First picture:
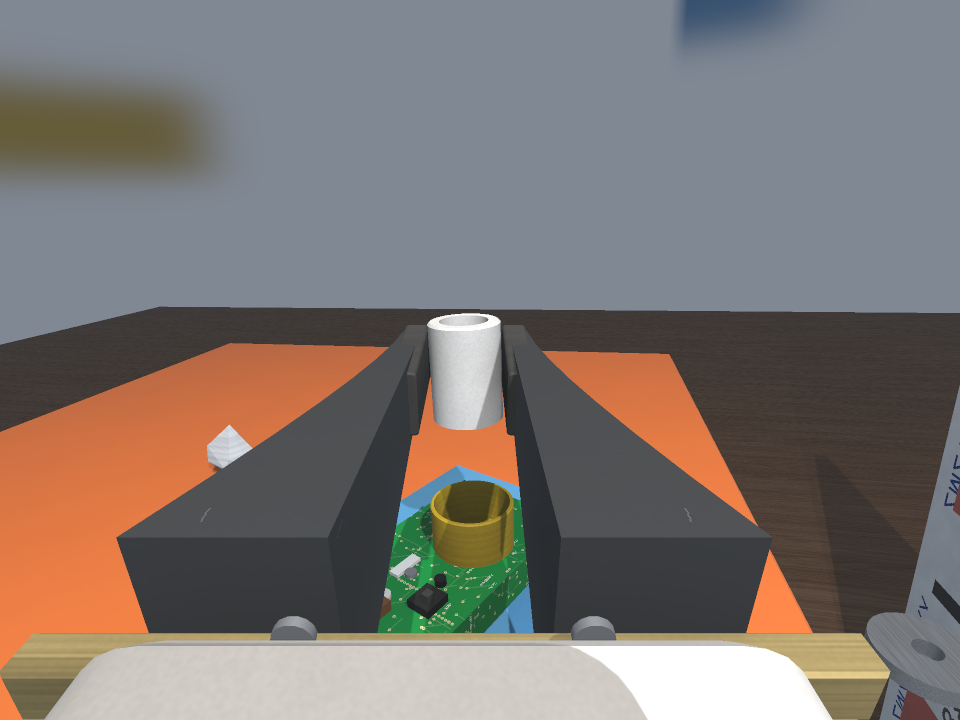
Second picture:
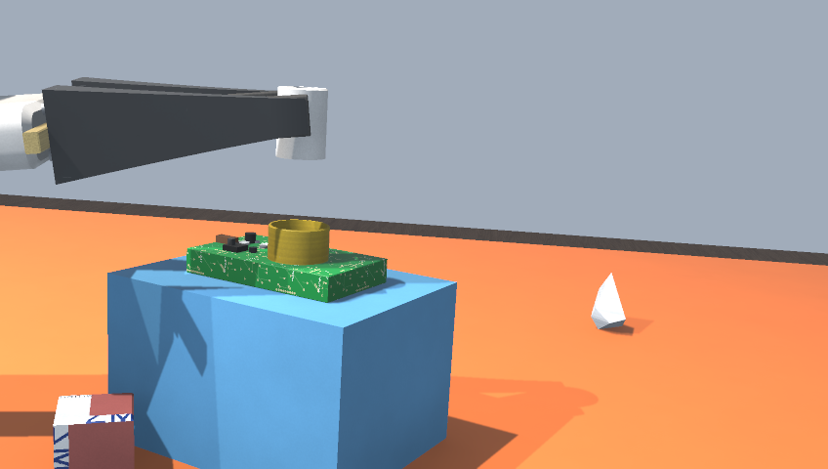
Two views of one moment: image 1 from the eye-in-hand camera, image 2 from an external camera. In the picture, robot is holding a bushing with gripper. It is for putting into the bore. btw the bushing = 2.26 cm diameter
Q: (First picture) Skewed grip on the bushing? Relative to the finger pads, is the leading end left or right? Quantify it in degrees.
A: 2.3 deg right

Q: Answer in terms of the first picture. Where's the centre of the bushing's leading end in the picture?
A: (468, 415)

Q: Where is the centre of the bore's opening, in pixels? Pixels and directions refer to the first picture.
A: (471, 501)

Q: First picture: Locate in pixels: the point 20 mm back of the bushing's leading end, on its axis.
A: (465, 356)

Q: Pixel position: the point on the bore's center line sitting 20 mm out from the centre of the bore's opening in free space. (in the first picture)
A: (469, 447)

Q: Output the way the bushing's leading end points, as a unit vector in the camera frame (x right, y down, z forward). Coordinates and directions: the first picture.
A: [0.04, 0.96, 0.28]

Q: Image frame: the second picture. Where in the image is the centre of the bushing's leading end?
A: (300, 157)

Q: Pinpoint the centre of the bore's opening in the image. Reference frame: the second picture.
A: (299, 225)

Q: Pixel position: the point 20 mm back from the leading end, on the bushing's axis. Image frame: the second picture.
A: (302, 113)

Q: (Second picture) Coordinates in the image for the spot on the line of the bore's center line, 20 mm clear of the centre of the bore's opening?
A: (300, 182)

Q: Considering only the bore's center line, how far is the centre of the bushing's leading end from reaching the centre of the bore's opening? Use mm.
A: 32 mm

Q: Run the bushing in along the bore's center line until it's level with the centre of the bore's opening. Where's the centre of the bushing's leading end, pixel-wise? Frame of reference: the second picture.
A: (298, 225)

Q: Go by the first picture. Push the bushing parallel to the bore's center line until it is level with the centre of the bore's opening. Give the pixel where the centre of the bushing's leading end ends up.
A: (471, 501)
